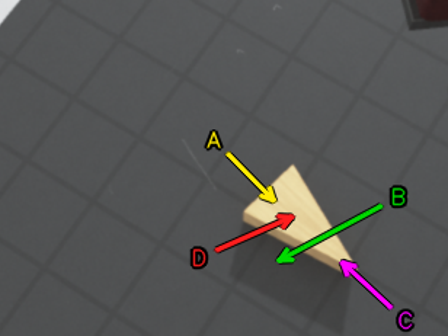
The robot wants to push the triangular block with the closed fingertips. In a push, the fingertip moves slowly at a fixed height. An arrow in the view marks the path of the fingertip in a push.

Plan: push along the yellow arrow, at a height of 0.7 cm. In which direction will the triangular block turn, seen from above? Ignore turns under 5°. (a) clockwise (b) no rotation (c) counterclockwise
b
